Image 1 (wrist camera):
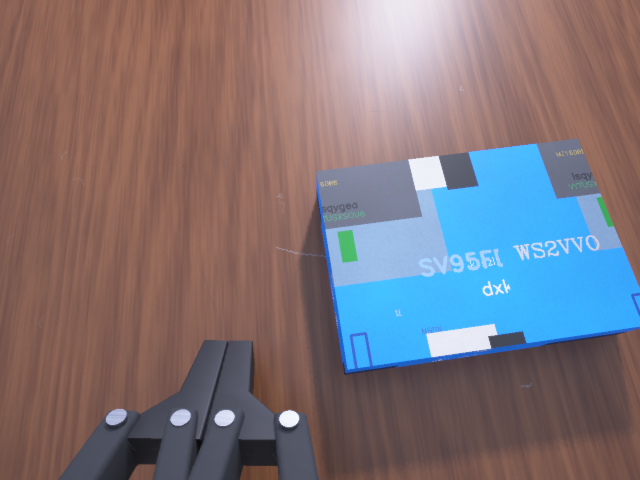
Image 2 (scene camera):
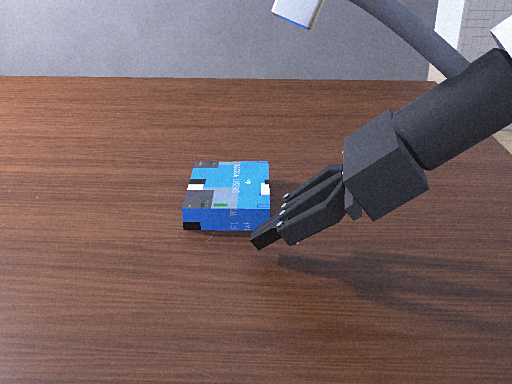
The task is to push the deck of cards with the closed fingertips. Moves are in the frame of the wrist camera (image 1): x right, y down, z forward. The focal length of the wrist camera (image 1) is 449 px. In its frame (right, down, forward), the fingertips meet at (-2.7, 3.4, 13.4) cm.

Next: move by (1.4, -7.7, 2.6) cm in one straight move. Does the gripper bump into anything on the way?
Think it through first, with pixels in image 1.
Path of the gripper's tip: (229, 352) to (283, 118)
Height above the table: 1.2 cm to 1.5 cm
Nothing is in the way.
Answer: No.
